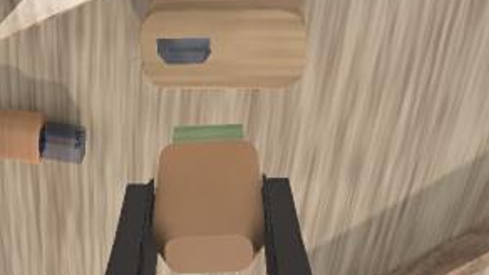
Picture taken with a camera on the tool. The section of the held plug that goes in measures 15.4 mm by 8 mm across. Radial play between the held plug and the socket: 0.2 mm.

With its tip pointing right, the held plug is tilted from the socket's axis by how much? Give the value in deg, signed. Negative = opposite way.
-5
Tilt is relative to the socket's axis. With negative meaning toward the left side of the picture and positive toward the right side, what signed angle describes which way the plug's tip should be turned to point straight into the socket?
+5°
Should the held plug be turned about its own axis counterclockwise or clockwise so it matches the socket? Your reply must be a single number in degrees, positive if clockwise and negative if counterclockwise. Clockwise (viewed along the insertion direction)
0
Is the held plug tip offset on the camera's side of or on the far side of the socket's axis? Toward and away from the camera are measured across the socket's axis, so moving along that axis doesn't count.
Camera's side
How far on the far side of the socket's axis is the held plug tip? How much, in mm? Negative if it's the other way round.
-5.2
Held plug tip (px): (209, 140)
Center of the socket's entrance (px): (184, 51)
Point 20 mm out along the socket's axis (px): (175, 80)
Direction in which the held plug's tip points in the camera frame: [0.00, -0.57, 0.82]
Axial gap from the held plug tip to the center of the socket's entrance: 54.6 mm
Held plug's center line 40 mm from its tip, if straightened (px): (189, 254)
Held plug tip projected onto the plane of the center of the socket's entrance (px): (225, 44)
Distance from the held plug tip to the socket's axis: 12.6 mm
